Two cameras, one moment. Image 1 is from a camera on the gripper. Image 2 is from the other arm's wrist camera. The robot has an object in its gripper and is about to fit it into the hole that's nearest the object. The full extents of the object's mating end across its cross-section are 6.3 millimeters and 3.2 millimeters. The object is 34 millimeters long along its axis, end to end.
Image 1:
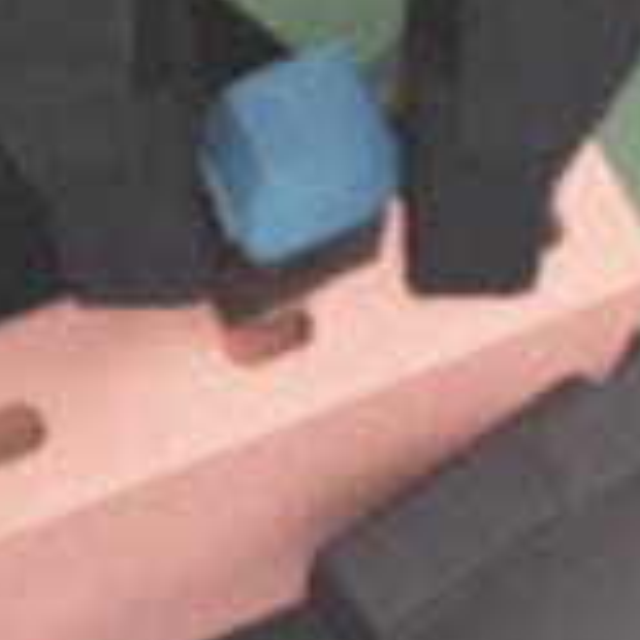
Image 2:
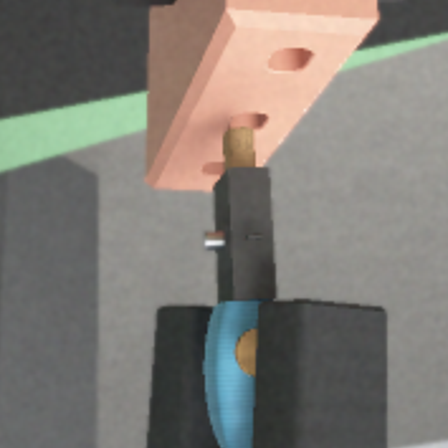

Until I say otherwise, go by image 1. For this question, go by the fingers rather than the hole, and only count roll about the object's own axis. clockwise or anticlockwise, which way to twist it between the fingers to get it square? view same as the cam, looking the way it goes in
clockwise

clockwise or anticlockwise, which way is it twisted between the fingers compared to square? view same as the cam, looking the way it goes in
anticlockwise

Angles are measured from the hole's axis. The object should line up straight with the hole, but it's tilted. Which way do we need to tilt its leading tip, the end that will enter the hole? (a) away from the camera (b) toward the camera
b

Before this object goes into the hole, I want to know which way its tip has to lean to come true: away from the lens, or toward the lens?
Toward the lens

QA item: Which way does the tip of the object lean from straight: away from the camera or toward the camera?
The tip leans 6° away from the camera.

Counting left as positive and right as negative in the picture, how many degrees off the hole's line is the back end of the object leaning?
2°

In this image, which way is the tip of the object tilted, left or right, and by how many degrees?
Right, 2 degrees

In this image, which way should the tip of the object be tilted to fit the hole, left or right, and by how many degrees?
Left, 2 degrees

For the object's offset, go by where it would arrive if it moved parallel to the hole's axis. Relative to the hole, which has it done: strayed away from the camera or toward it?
away

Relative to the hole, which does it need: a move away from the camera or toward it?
toward

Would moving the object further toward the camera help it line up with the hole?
Yes

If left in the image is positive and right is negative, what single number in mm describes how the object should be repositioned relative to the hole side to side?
+0.8 mm

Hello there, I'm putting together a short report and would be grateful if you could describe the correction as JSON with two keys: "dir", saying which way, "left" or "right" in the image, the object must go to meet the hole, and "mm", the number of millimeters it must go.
{"dir": "left", "mm": 0.8}

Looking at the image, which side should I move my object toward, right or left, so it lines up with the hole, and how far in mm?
Left, 0.8 mm
